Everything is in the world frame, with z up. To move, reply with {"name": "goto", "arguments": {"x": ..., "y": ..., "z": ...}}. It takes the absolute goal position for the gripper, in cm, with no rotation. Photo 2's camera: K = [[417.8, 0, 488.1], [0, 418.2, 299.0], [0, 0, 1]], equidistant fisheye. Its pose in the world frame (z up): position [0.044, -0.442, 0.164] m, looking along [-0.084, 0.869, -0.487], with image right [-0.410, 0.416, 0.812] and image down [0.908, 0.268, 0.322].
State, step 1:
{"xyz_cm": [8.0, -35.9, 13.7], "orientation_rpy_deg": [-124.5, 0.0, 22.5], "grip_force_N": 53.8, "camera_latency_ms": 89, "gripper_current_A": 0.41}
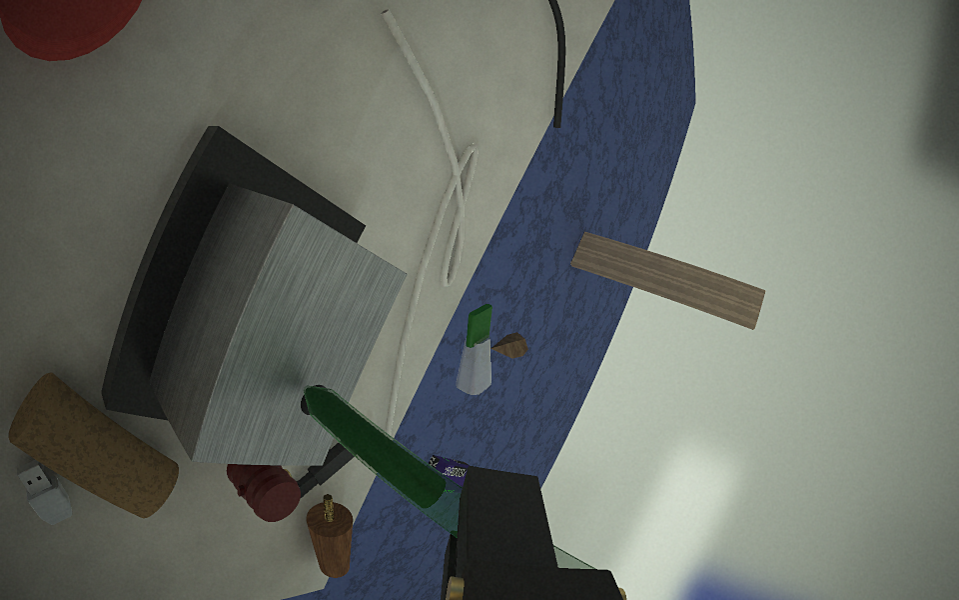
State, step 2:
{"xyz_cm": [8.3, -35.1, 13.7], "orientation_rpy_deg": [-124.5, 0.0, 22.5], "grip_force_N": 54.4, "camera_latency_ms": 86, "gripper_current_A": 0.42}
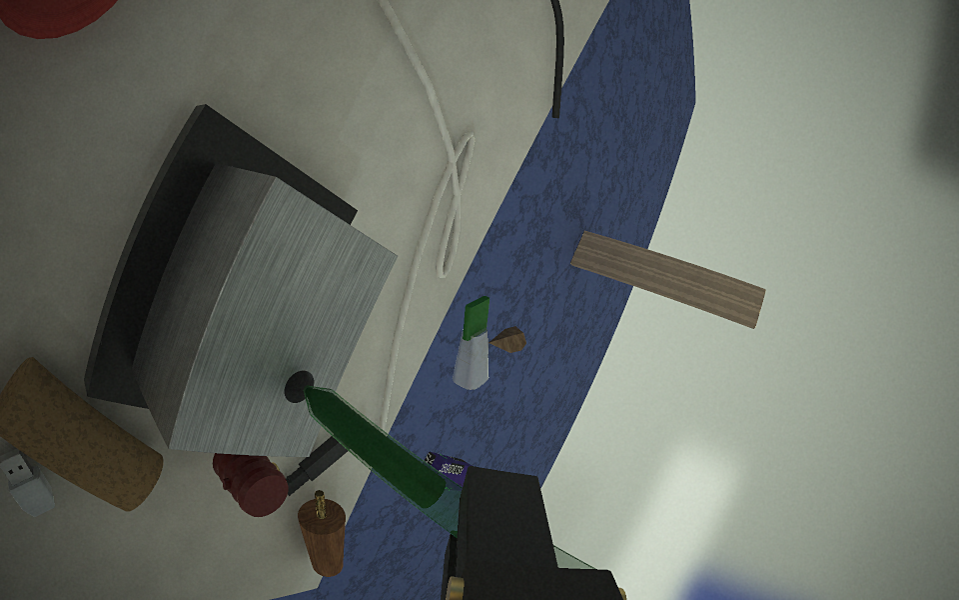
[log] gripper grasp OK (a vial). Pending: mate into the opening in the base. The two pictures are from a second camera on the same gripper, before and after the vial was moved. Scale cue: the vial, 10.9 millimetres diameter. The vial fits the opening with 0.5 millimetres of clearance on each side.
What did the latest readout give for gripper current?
0.42 A
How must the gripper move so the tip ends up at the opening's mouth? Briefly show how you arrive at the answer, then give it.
Now at [8.3, -35.1, 13.7]
Move by [0.0, -0.2, -0.2]
x: 8.3 + 0.0 = 8.3
y: -35.1 - 0.2 = -35.3
z: 13.7 - 0.2 = 13.5
Answer: {"name": "goto", "arguments": {"x": 8.3, "y": -35.3, "z": 13.5}}
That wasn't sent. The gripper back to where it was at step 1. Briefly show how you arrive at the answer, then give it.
Now at [8.3, -35.1, 13.7]
Move by [-0.3, -0.8, 0.0]
x: 8.3 - 0.3 = 8.0
y: -35.1 - 0.8 = -35.9
z: 13.7 + 0.0 = 13.7
Answer: {"name": "goto", "arguments": {"x": 8.0, "y": -35.9, "z": 13.7}}
